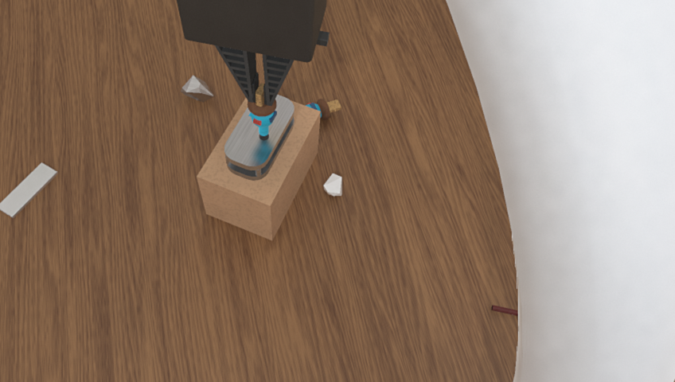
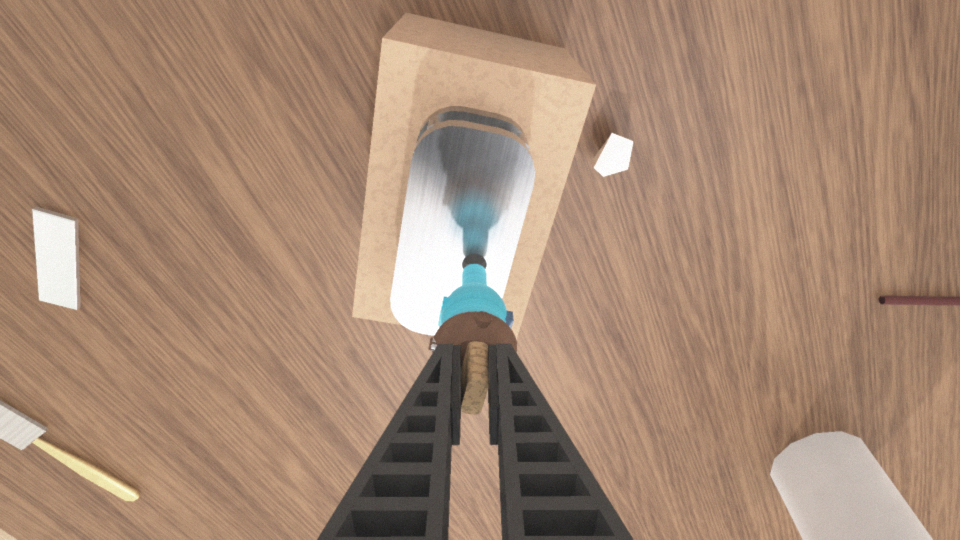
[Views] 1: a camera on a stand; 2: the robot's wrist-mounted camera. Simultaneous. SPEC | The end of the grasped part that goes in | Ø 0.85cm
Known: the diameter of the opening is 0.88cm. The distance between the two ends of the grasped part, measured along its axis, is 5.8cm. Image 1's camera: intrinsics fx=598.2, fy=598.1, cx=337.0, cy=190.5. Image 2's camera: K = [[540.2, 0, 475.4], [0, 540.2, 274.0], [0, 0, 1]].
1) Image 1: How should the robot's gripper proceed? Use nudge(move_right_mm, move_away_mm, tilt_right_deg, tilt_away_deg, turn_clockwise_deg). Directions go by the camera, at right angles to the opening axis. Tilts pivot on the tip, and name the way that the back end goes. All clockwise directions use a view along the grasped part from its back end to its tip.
nudge(0.0, 0.0, 0, 0, 0)
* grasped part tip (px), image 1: (263, 132)
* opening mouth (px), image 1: (264, 136)
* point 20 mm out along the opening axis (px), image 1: (263, 122)
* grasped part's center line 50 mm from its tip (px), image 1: (261, 95)
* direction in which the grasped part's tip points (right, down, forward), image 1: [-0.07, 0.49, 0.87]
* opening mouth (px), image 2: (474, 264)
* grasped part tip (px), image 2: (474, 274)
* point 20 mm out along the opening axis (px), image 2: (474, 297)
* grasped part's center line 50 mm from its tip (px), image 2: (474, 376)
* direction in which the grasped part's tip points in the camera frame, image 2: [0.00, -0.53, 0.85]
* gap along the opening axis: 6.1 mm
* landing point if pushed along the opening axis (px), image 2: (474, 264)
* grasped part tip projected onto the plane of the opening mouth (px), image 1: (264, 136)
